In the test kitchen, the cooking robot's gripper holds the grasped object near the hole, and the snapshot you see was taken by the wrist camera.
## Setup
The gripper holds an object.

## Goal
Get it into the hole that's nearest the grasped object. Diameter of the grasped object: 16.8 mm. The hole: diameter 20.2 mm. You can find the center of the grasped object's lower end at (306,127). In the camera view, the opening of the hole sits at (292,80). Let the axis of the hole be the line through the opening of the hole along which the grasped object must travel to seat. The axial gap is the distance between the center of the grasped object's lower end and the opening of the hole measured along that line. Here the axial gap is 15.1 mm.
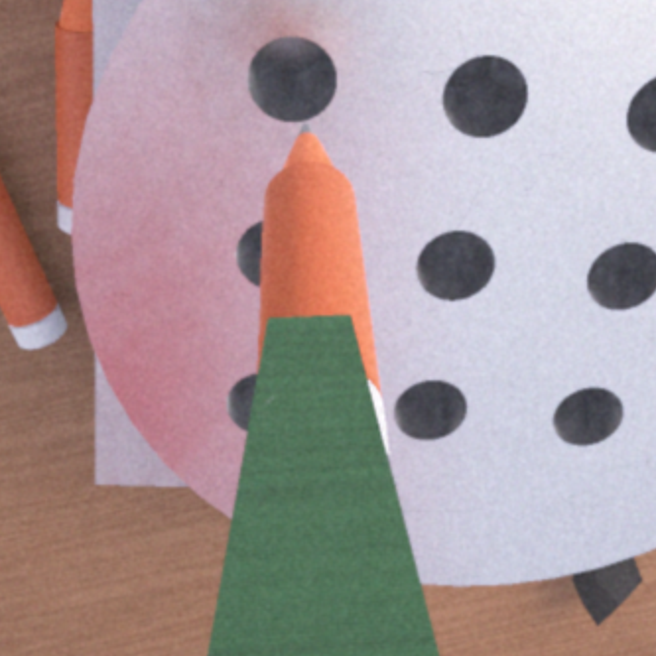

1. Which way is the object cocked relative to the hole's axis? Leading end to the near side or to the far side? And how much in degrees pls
4 degrees to the near side
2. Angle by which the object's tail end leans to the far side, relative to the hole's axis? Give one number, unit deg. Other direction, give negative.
+4
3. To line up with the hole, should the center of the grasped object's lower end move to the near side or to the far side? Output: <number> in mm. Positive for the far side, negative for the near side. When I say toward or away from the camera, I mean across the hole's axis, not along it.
-5.7
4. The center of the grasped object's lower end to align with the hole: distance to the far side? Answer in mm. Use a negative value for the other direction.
-5.7
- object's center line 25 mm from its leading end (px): (308,182)
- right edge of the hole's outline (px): (337,78)
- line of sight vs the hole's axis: 18 degrees
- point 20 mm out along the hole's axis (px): (293,110)
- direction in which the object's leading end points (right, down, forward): [-0.09, -0.50, 0.86]
